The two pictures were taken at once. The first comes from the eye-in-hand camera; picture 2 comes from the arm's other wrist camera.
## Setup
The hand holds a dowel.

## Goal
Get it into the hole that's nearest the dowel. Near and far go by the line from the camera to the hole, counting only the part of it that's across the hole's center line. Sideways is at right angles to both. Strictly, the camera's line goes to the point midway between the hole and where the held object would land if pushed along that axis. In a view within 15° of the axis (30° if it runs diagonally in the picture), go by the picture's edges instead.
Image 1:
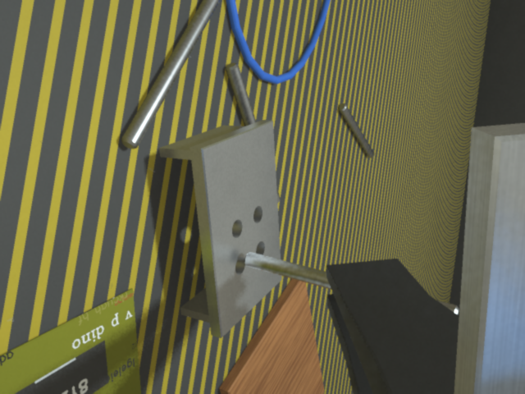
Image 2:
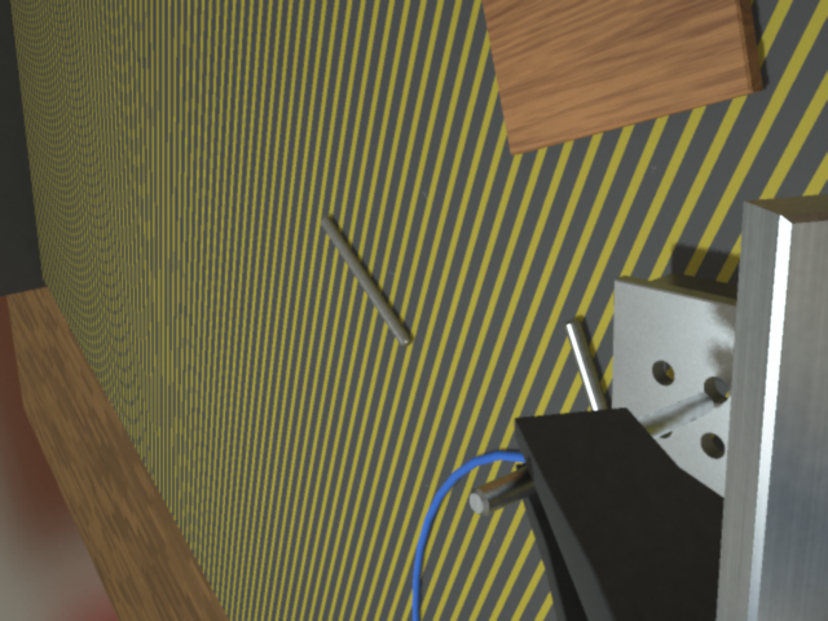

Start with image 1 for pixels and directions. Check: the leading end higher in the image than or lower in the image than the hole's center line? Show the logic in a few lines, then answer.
Leading end at [247, 258], hole at [240, 265]
Gap along the axis ≈ 2.3 mm
Pushed straight in, it lands at [241, 257]
Its miss has a component of 8.4 px toward the top of the picture
Scale that way ≈ 2.89 px/mm
Offset = 8.4 / 2.89 = 2.9 mm
Answer: Higher
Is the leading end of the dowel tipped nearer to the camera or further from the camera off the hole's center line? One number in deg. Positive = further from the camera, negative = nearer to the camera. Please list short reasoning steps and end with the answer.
If it were straight, the dowel would be seen about 60° from end-on
It's seen about 62° from end-on
Its rear end leans 62 - 60 = 2° further from the camera, so its leading end points nearer to the camera
Answer: -2
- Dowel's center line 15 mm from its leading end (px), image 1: [285, 268]
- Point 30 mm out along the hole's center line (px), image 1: [319, 282]
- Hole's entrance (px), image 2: [716, 390]
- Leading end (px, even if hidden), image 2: [705, 402]
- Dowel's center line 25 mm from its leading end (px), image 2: [635, 433]
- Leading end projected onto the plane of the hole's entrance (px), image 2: [711, 399]
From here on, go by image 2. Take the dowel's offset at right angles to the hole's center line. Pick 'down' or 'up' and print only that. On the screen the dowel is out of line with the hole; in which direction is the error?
down
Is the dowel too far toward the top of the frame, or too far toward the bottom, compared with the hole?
Too far toward the bottom
